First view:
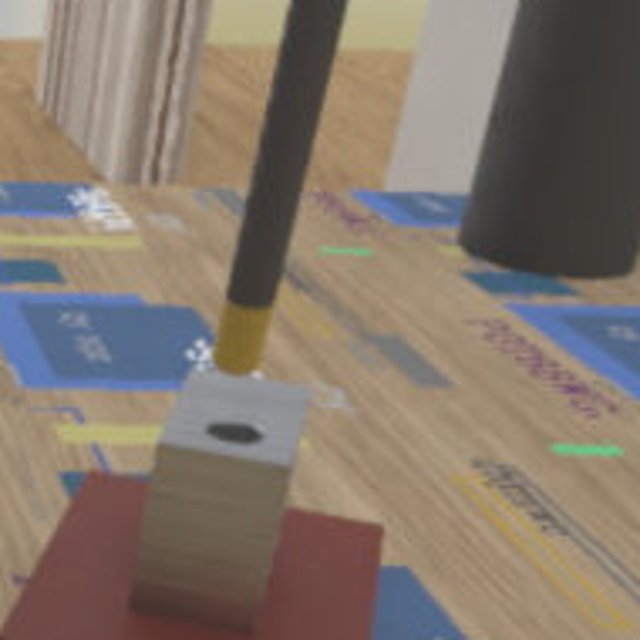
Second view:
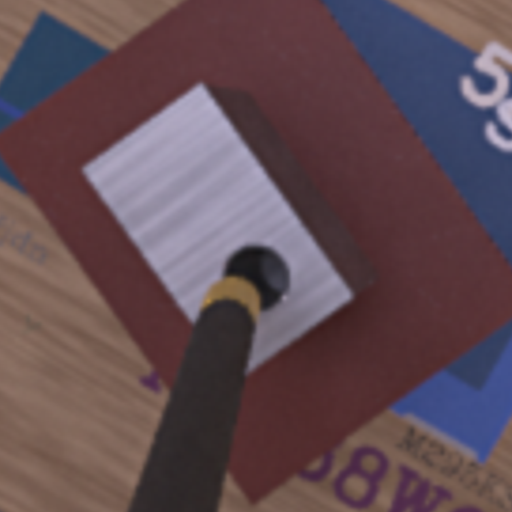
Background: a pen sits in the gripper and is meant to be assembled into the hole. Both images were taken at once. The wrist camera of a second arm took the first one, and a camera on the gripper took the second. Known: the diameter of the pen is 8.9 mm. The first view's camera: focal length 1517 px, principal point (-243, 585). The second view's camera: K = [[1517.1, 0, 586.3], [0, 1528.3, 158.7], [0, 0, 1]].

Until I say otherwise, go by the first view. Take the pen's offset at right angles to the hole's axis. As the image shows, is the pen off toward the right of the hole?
No

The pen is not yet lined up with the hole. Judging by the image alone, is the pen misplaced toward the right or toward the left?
Toward the left

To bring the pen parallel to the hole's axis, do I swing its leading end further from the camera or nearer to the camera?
Nearer

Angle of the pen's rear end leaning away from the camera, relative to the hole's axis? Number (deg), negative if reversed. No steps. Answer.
-11.7
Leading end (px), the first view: (234, 366)
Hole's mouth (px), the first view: (235, 431)
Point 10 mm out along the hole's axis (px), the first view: (244, 382)
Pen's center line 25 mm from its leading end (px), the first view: (262, 246)
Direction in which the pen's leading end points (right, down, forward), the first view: [0.01, 0.76, 0.65]
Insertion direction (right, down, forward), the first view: [-0.03, 0.87, 0.49]
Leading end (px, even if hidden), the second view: (232, 303)
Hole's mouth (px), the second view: (255, 278)
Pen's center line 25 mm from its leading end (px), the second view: (220, 345)
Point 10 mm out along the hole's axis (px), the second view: (242, 284)
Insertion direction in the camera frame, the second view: [-0.01, -0.01, 1.00]
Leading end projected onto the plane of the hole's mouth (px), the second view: (249, 294)
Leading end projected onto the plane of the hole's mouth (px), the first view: (221, 432)

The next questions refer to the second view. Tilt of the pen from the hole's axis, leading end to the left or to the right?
Left

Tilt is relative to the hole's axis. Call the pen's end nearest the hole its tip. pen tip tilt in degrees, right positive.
-8.6
